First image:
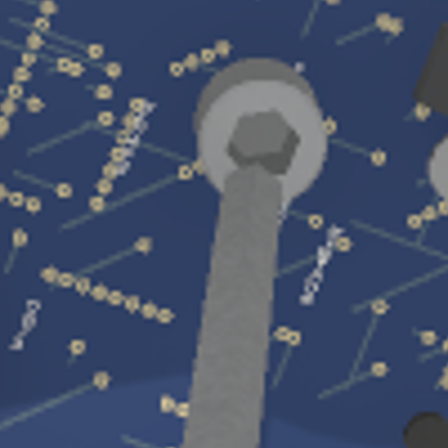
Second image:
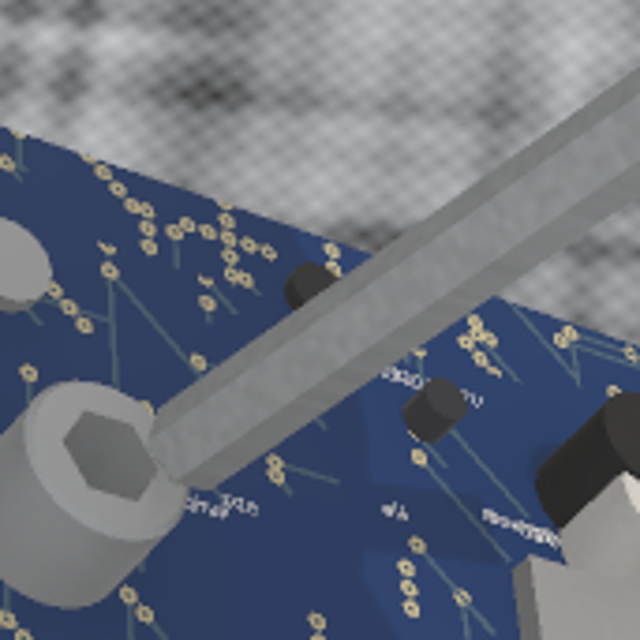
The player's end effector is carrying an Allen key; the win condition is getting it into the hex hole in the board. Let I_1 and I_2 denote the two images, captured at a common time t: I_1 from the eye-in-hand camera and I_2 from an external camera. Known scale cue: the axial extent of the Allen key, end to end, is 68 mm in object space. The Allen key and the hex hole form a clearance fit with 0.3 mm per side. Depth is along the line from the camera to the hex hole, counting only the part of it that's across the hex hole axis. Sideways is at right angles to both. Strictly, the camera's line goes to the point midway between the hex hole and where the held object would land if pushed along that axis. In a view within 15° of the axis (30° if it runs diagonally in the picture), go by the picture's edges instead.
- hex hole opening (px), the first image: (263, 144)
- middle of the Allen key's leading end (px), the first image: (251, 192)
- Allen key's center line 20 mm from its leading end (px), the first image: (236, 312)
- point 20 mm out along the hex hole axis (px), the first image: (281, 224)
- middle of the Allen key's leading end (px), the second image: (179, 452)
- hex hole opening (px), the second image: (110, 455)
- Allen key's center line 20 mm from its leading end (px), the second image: (425, 281)
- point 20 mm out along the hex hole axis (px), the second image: (305, 246)
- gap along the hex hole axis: 1.5 mm
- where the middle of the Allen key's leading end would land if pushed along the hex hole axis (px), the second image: (165, 467)
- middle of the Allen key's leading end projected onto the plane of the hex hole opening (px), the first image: (250, 186)
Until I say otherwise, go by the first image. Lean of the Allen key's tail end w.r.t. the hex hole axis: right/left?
left
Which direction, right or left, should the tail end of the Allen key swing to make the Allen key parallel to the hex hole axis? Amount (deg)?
8 degrees right
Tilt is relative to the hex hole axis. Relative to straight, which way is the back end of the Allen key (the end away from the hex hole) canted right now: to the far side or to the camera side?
Far side
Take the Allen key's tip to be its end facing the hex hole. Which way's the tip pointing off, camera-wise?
Toward the camera.
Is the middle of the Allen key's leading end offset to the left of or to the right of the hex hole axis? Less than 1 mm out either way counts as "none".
left
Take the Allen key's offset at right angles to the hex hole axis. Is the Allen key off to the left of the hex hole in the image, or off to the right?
It's off to the left.
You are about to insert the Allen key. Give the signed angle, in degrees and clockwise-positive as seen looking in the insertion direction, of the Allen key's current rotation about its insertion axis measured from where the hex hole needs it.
-12°
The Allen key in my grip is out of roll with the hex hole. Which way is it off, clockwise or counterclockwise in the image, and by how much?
Counterclockwise, by 12°.
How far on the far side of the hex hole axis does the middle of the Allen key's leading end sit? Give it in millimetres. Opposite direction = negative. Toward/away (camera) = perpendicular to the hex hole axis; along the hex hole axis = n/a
3.1
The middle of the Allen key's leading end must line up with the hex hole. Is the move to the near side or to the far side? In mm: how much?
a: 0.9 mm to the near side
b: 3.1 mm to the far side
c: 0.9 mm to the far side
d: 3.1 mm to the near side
d
